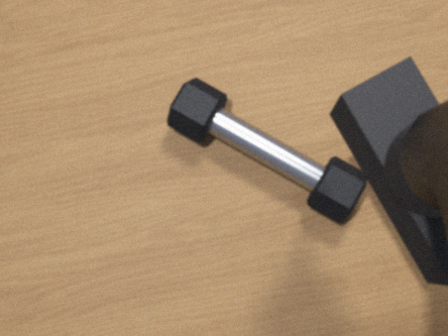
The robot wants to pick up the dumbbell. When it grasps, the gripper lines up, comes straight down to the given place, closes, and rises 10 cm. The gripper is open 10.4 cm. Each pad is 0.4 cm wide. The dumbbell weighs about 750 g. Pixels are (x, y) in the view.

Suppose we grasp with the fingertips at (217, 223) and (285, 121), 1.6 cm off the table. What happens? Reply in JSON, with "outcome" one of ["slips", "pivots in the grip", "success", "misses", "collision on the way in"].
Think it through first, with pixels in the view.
Way in: clear.
The fingers overlap it by 1.7 cm from their tips.
Width at the pads: 2.3 cm
Once gripped, the pads press on it head-on.
Weight: about 750 g
Center of mass: (266, 149), 0.1 cm horizontally from the middle of where it's gripped
The pads can hold that.
Answer: {"outcome": "success"}
